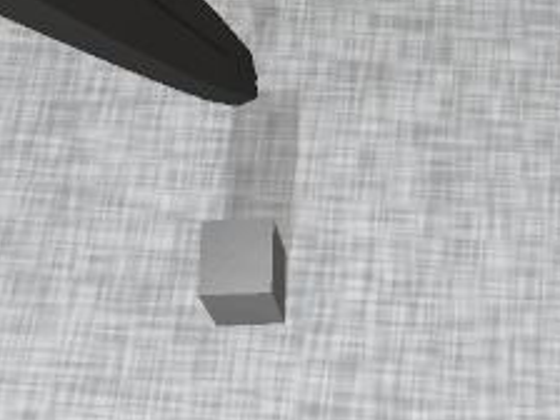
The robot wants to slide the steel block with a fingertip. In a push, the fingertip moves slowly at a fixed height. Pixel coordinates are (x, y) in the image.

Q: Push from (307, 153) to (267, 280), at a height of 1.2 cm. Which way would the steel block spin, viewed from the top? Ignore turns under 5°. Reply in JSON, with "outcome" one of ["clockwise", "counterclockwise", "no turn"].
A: {"outcome": "clockwise"}
